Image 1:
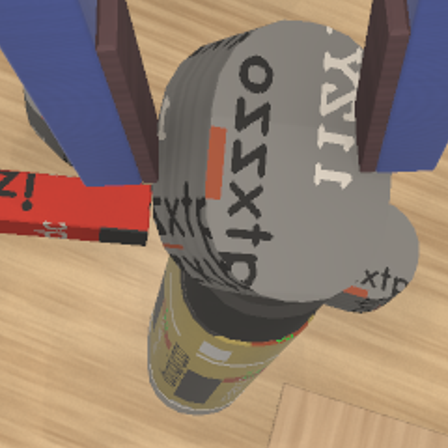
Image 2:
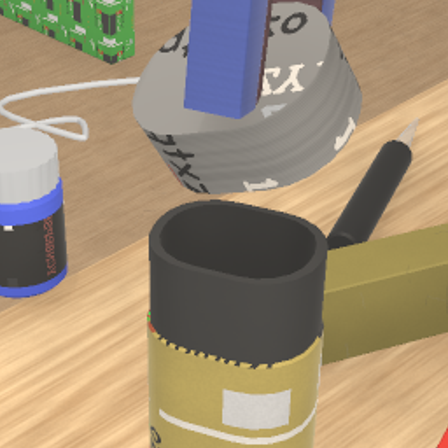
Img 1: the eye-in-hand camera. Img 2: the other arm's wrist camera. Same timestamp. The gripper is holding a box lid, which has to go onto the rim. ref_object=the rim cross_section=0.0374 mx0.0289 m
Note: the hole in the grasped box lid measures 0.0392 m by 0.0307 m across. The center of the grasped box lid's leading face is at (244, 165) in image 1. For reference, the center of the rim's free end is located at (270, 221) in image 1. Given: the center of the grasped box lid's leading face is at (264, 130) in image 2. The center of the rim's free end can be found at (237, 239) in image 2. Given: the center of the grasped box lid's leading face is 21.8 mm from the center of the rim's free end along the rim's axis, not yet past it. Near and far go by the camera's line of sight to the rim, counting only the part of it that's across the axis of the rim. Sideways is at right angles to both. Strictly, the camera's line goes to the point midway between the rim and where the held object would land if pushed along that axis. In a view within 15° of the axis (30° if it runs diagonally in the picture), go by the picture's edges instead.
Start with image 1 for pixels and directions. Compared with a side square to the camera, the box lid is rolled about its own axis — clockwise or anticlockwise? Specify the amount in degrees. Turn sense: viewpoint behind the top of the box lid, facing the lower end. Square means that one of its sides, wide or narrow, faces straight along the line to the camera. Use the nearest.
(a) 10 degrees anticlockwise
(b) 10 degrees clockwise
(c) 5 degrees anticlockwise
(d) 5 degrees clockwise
b
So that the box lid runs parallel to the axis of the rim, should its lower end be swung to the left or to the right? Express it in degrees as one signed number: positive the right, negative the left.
+29
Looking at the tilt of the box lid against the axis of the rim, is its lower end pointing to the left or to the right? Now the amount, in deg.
29 degrees left
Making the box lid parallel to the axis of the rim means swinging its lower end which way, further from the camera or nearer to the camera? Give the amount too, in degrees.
9 degrees nearer
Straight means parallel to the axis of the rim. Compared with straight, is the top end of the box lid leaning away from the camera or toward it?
Toward
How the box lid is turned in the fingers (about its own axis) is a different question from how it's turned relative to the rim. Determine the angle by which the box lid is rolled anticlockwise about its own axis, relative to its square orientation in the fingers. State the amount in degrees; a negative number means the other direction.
-9
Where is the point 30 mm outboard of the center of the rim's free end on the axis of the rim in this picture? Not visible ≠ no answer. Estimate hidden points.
(306, 156)
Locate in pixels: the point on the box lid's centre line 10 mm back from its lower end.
(278, 163)
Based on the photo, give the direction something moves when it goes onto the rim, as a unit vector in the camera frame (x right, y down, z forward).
[-0.15, 0.38, 0.91]
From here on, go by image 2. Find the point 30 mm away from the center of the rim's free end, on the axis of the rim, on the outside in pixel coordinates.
(242, 109)
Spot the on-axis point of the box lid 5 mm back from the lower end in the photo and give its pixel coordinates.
(254, 112)
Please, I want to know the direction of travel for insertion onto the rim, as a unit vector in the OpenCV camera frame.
[-0.01, 0.79, 0.62]
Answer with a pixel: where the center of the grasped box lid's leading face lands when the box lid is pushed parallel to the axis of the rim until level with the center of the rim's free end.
(260, 222)
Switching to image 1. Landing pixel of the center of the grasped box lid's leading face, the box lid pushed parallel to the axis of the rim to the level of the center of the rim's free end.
(225, 211)
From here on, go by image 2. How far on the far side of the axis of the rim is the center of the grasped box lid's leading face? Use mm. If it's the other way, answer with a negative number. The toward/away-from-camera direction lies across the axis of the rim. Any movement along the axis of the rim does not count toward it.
+7.4
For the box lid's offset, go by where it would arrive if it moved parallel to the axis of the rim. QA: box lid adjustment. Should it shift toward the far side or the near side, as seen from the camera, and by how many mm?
Near side, 7.4 mm
